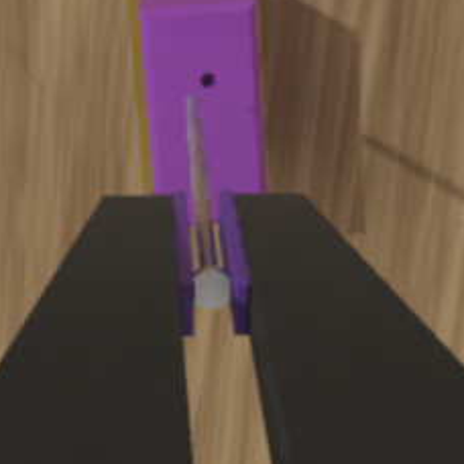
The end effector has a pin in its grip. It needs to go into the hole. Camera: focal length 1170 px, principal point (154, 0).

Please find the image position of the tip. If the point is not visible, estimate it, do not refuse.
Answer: (191, 95)

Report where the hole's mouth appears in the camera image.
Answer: (207, 80)

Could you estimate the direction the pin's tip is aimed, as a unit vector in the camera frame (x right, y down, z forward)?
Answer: [0.00, -0.24, 0.97]

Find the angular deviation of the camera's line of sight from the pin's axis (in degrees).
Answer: 19 deg

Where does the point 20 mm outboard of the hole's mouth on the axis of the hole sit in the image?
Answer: (216, 129)

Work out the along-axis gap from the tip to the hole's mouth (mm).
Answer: 7 mm

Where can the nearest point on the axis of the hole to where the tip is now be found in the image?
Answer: (210, 95)

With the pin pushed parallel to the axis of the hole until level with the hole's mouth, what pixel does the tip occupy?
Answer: (189, 80)

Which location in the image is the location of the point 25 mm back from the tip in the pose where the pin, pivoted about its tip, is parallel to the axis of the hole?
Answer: (200, 163)

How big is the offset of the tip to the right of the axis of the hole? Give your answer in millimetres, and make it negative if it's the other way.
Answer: -3

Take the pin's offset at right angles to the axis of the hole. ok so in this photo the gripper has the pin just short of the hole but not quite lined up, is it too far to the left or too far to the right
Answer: too far to the left

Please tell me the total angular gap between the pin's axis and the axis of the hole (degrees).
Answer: 0 deg
